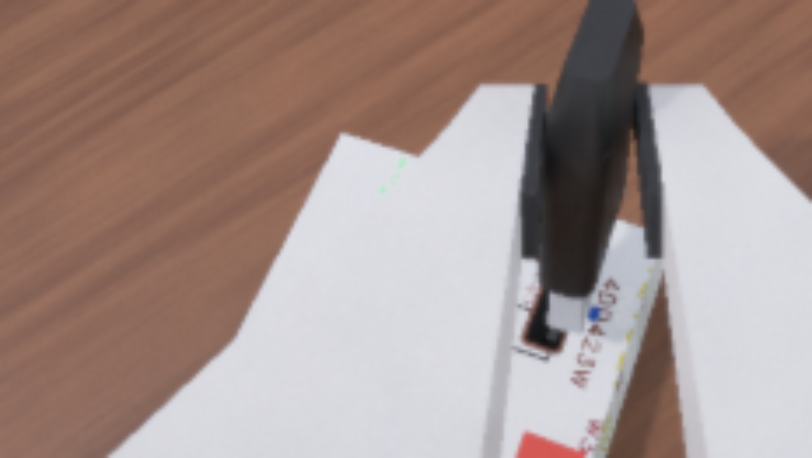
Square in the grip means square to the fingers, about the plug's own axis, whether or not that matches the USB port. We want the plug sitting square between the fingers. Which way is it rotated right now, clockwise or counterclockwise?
Right now it's rotated clockwise, by 15.2°.

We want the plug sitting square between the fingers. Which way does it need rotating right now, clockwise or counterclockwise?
It needs rotating counterclockwise, by 15.2°.

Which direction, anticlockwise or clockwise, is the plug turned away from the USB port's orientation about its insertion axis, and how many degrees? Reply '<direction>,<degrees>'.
anticlockwise,4.5

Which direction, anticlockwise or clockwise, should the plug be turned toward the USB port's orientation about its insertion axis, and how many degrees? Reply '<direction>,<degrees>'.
clockwise,4.5

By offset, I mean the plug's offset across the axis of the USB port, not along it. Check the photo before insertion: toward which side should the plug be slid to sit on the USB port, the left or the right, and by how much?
The left, 2.9 mm

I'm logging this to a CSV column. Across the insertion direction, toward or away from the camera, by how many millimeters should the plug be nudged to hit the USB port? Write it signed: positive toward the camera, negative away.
-2.3

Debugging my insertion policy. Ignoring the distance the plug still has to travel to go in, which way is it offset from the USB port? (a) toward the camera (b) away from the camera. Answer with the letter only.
a

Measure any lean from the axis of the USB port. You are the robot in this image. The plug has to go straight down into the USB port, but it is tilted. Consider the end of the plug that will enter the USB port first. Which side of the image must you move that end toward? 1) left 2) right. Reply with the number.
2

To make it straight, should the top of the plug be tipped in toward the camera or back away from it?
It should be tipped 13.0 degrees in toward the camera.

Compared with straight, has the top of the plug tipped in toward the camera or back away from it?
It has tipped 13.0 degrees back away from the camera.
